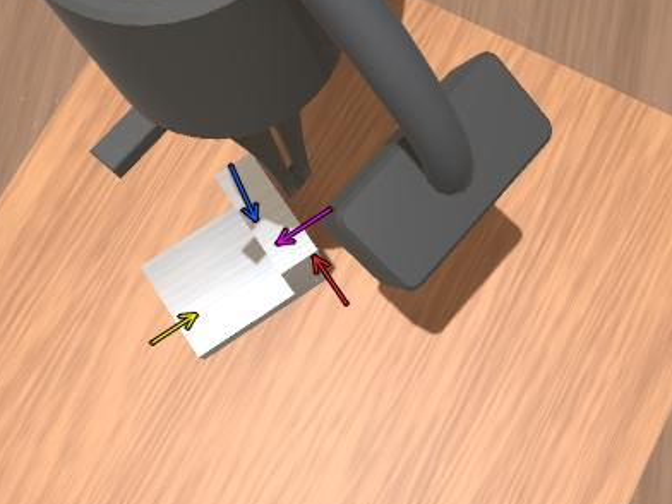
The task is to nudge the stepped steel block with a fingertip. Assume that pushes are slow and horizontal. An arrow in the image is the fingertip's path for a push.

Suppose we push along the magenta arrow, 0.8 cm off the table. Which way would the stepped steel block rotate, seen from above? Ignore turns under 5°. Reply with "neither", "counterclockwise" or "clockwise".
neither
